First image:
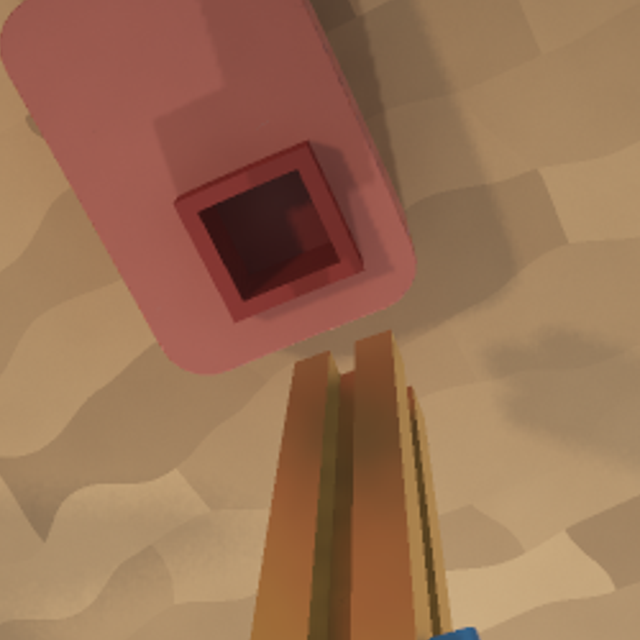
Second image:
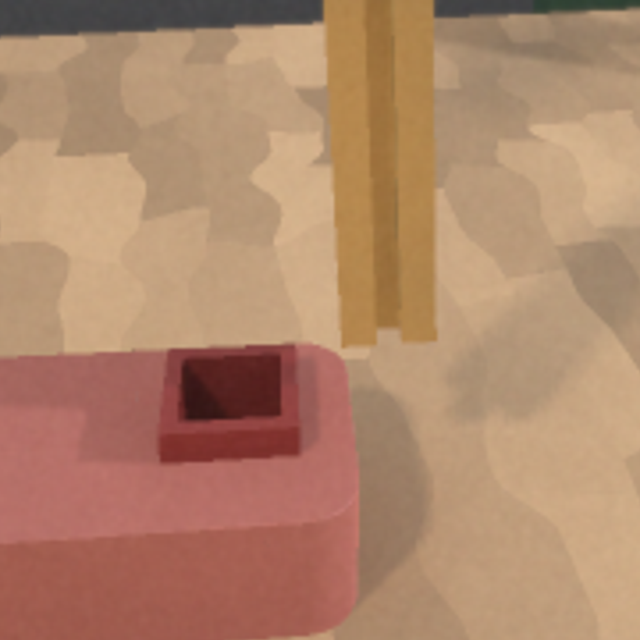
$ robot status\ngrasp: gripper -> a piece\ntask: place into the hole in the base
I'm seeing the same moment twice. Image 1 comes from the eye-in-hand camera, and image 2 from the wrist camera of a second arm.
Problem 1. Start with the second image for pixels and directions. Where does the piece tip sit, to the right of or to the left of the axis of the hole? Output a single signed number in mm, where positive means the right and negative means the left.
33.4

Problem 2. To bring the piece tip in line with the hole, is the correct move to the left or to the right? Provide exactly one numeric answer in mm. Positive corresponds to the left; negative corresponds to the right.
33.4

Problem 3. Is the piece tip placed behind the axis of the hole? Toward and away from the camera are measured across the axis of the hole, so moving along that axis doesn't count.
Yes

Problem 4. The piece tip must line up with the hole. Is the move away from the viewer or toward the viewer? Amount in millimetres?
6.4 mm toward

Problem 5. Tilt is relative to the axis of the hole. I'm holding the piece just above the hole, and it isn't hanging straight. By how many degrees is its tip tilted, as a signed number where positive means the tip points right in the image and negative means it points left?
3°

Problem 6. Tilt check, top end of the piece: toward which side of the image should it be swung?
Right

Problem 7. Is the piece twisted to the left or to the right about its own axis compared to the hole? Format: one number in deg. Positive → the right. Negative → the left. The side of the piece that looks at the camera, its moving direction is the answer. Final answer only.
-2

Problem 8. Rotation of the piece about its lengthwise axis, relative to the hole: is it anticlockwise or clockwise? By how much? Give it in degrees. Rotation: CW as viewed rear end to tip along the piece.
2° clockwise
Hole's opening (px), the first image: (269, 236)
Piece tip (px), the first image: (360, 389)
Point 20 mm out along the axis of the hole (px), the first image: (263, 263)
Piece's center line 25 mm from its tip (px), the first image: (360, 436)
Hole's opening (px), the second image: (230, 386)
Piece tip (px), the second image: (386, 316)
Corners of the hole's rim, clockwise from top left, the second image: (182, 358), (280, 353), (282, 416), (176, 422)
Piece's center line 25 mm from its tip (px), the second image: (383, 217)
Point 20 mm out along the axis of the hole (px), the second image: (227, 308)
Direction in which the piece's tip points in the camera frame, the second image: [0.01, 0.91, 0.42]
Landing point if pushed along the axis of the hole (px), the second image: (384, 364)
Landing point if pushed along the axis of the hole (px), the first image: (359, 367)

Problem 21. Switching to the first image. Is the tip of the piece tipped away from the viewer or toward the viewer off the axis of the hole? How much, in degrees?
3° away

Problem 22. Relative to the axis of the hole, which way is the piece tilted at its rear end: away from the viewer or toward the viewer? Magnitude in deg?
3° toward
